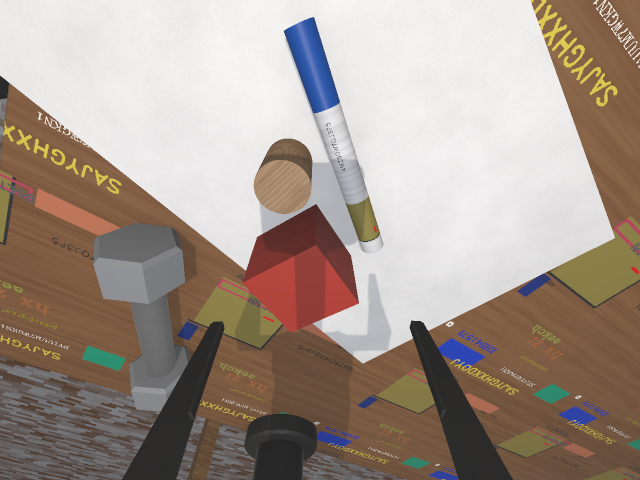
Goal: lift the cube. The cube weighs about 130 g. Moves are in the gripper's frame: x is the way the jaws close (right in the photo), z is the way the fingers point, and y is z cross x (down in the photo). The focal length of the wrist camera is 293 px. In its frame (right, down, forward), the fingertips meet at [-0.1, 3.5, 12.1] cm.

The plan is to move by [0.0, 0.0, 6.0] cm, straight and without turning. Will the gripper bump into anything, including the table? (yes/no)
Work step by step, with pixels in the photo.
Path of the gripper's tip: [317, 324] to [317, 244]
Height above the table: 10.3 cm to 4.3 cm
Nothing is in the way.
Answer: no
